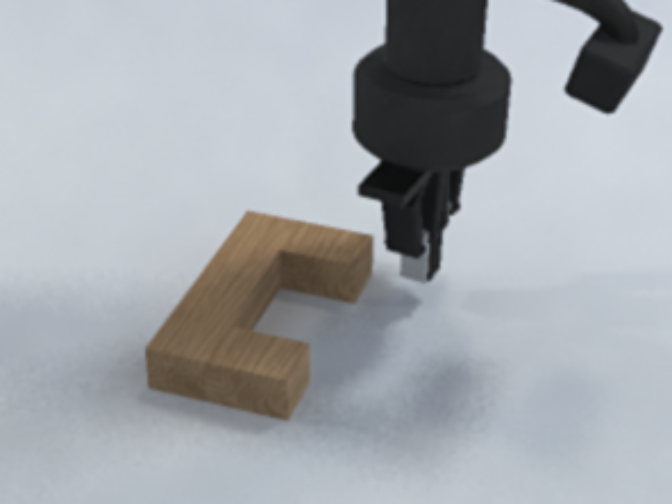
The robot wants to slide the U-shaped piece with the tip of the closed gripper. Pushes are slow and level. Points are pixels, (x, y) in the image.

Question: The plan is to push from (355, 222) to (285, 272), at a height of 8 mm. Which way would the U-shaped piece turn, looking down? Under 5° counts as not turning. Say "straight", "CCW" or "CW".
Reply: straight
